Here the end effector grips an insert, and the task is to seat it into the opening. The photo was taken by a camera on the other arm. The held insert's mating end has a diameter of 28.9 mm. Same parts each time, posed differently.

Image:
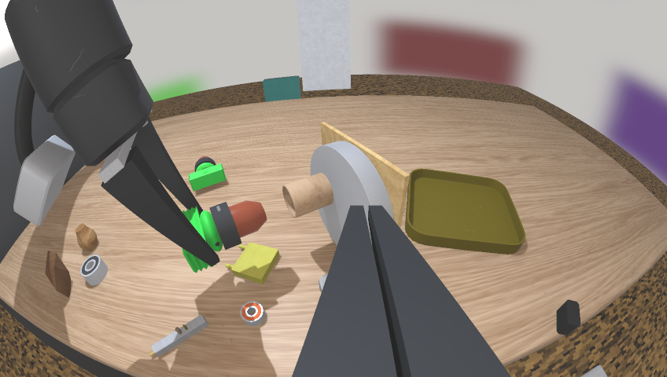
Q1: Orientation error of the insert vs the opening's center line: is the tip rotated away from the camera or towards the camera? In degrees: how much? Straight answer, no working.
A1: Away, 4 degrees

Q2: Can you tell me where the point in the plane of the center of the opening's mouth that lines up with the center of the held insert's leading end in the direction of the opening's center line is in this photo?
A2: (288, 202)

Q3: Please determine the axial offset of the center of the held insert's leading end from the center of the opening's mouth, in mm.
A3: 25 mm

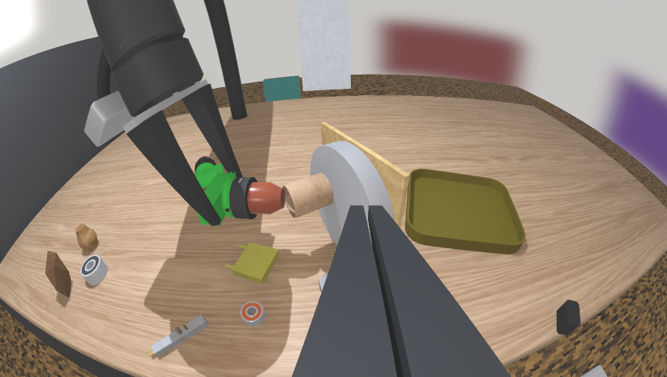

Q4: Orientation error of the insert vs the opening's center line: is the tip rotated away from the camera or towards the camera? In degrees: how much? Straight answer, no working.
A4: Towards, 26 degrees

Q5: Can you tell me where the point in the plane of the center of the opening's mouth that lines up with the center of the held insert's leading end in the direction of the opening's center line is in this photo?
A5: (287, 196)

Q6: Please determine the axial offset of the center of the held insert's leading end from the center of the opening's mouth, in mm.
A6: 5 mm

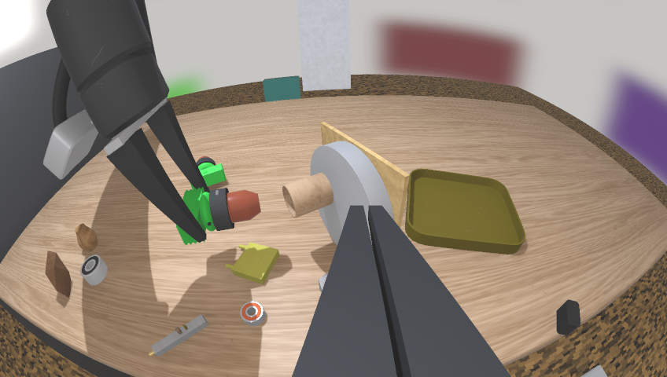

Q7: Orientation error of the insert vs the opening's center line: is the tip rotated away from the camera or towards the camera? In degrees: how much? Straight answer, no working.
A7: Towards, 7 degrees

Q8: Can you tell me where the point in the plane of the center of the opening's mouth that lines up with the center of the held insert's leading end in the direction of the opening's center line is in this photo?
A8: (283, 194)

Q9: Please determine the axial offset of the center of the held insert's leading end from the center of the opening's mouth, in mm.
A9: 24 mm

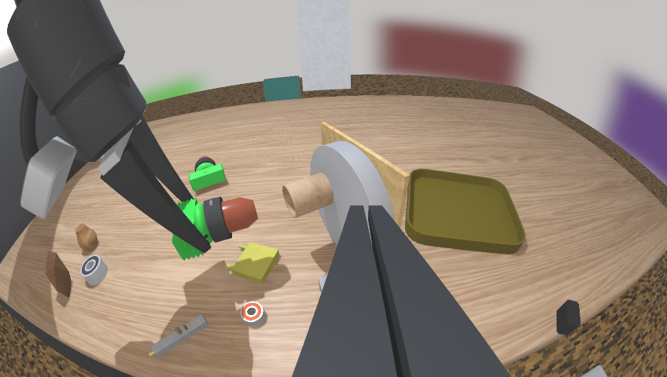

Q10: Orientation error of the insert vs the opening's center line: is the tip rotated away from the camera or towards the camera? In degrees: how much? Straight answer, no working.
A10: Towards, 5 degrees

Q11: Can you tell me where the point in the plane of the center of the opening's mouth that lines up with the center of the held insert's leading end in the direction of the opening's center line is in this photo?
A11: (286, 198)

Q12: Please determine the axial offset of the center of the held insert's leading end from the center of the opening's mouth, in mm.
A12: 30 mm

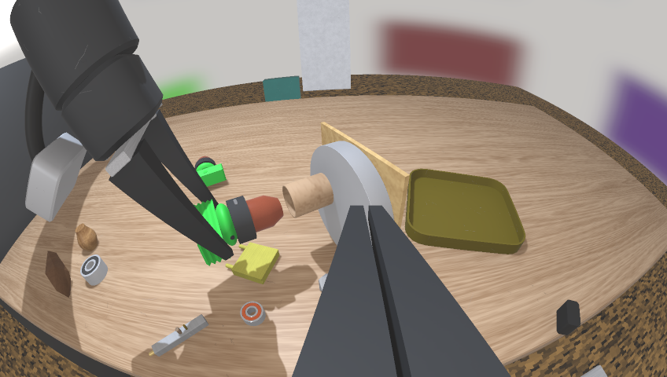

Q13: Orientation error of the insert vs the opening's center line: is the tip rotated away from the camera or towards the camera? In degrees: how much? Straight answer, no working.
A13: Away, 2 degrees

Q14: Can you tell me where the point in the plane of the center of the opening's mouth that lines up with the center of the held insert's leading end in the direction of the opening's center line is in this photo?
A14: (290, 203)

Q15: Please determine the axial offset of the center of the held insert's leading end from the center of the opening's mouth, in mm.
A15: 11 mm

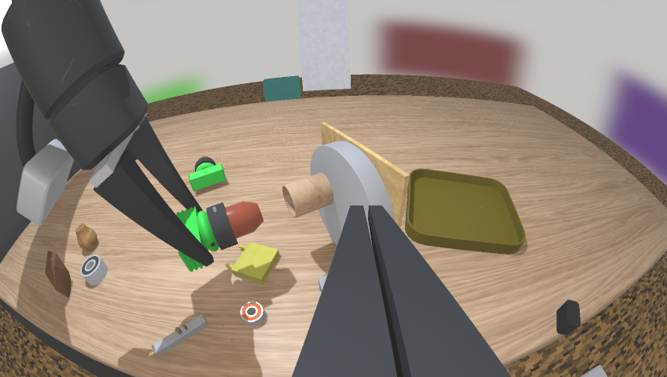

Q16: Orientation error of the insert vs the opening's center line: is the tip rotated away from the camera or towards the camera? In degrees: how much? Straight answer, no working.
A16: 0 degrees

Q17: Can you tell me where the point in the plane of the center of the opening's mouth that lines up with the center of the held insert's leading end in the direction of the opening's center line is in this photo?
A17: (288, 201)

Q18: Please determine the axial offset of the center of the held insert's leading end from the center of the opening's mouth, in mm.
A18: 28 mm

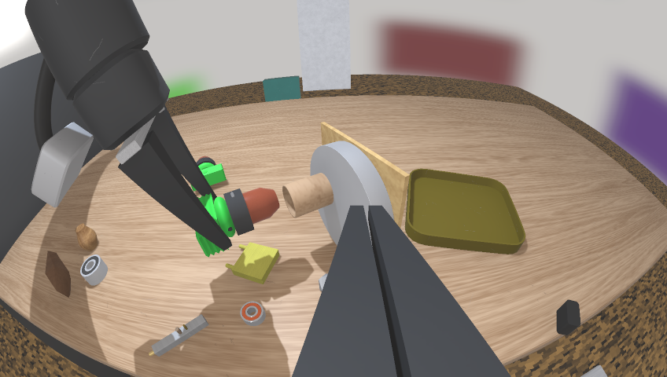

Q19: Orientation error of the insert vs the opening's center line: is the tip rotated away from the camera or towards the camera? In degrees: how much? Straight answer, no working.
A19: 0 degrees

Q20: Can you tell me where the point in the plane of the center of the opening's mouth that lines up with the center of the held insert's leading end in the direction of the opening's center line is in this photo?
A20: (286, 195)

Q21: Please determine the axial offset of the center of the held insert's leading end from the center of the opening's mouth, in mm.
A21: 10 mm
